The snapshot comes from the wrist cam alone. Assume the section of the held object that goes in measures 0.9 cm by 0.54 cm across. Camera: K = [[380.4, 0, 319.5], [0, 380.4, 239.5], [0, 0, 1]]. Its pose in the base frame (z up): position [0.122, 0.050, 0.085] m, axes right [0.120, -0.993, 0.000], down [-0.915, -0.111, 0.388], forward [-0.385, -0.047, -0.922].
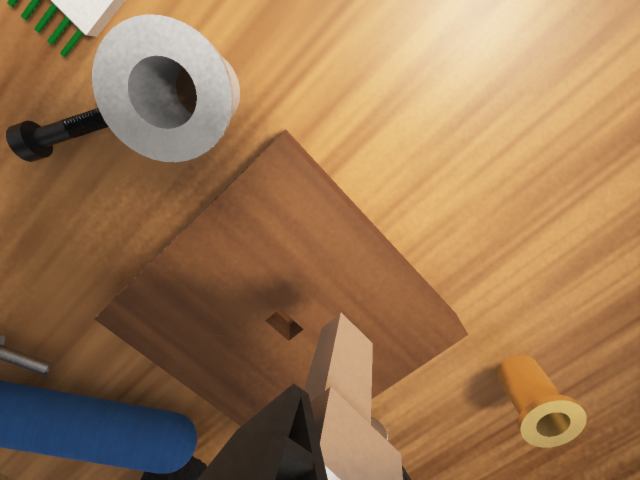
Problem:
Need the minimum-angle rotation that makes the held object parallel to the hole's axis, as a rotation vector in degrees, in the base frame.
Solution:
[9, -6, 0]
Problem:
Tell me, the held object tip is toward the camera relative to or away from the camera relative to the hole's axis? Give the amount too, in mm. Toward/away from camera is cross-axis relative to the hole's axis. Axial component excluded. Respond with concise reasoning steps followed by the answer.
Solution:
Leading end at [347, 334], hole at [284, 325]
Gap along the axis ≈ 30.0 mm
Pushed straight in, it lands at [340, 267]
Its miss has a component of 60.0 px toward the camera
Scale that way ≈ 3.05 px/mm
Offset = 60.0 / 3.05 = 19.7 mm
Answer: Toward, 19.7 mm
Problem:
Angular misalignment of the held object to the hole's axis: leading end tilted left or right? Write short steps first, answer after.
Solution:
Leading end at [347, 334]
30 mm back along its center line: [329, 455]
If it were straight, that would be at [362, 479]
The difference has a component of 35.3 px left
At about 7.87 px/mm, that's 35.3 / 7.87 = 4.5 mm
Its tail end leans asin(4.5 / 30) = 9° that way, so its leading end points right
Answer: Right
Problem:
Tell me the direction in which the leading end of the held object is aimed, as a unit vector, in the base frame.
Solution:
[-0.11, -0.16, -0.98]
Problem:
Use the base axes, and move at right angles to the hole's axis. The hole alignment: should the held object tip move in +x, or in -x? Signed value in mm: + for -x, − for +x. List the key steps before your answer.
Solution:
Move right ≈ -15.0 mm, along [0.08, -1.00, 0.00]
Move away from the camera ≈ 19.7 mm, along [-1.00, -0.08, 0.00]
x: -15.0 × 0.08 + 19.7 × -1.0 = -20.9 mm
Answer: 20.9
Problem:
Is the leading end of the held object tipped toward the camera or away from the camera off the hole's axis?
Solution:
Away
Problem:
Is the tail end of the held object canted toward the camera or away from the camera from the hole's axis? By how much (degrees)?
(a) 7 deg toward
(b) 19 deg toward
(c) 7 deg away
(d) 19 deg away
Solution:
a
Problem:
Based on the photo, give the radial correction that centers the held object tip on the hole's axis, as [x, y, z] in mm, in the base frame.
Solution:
[-20.8, 13.4, 0.0]
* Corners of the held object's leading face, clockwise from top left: [325, 327], [341, 314], [369, 341], [353, 354]
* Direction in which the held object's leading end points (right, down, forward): [0.14, -0.27, 0.95]
